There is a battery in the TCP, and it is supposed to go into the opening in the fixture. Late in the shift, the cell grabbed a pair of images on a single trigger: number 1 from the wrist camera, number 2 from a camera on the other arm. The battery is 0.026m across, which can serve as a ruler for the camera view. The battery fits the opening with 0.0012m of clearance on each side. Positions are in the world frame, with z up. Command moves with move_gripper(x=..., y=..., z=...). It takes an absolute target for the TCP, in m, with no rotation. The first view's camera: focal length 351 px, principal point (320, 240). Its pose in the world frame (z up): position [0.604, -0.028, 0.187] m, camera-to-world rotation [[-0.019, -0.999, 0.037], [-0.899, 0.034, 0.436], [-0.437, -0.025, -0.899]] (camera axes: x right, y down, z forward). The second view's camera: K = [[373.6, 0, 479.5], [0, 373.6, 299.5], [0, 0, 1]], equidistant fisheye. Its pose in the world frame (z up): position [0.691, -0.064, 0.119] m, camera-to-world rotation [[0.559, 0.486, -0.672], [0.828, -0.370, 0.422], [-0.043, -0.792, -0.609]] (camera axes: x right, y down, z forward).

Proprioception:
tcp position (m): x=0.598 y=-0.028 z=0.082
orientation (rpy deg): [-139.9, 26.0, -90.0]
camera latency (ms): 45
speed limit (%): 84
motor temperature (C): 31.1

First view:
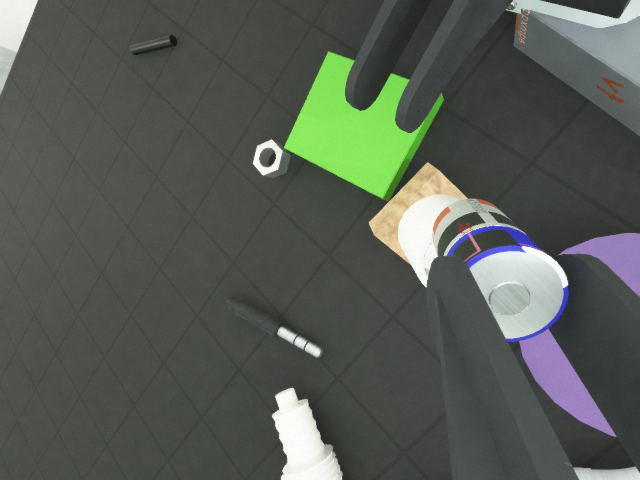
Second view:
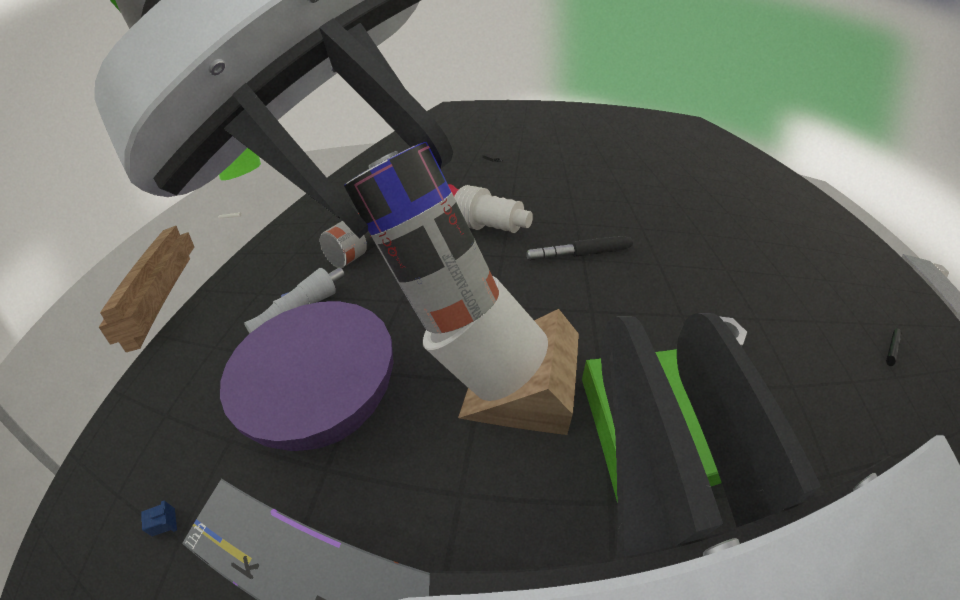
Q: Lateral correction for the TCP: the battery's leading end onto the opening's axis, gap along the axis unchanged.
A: move_gripper(x=0.586, y=-0.026, z=0.076)
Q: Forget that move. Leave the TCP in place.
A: move_gripper(x=0.598, y=-0.028, z=0.082)
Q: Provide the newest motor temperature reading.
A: 31.1 C
